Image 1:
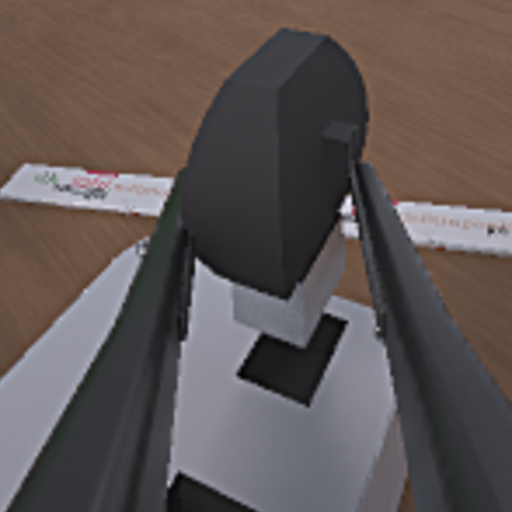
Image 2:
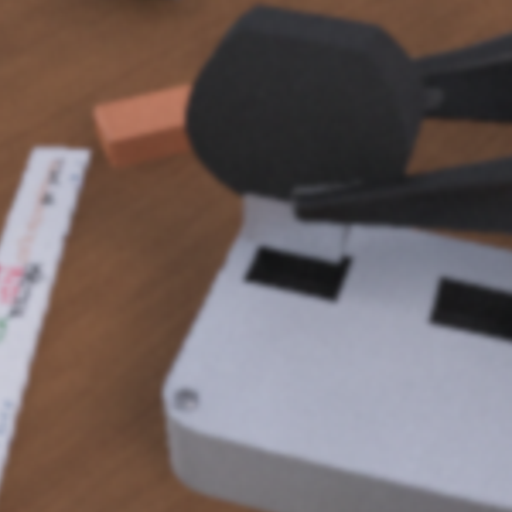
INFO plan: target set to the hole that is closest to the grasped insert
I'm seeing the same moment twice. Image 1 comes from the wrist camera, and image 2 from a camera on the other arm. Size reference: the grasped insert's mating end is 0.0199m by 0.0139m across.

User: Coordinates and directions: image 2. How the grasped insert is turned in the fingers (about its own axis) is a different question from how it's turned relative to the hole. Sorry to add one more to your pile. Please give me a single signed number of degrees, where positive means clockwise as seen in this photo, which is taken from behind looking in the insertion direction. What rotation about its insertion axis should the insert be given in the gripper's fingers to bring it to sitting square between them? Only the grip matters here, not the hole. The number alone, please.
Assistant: -27
